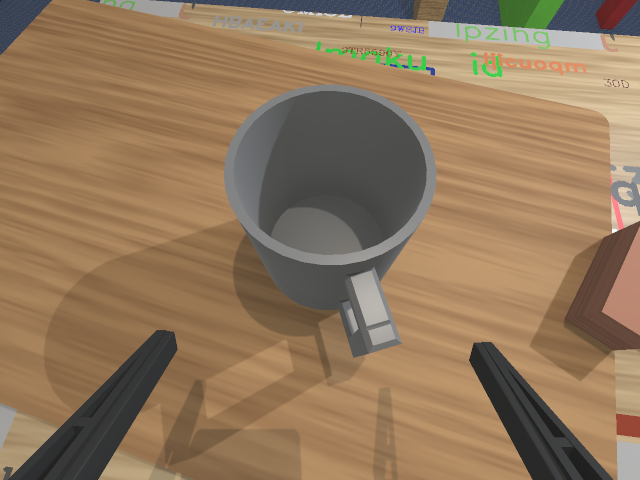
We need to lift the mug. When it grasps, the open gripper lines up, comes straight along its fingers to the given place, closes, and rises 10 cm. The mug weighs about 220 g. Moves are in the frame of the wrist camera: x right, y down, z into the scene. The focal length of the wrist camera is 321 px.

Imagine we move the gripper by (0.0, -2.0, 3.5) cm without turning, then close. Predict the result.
It's held firmly, and lifts cleanly.

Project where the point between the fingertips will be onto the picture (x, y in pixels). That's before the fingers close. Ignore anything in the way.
(321, 267)
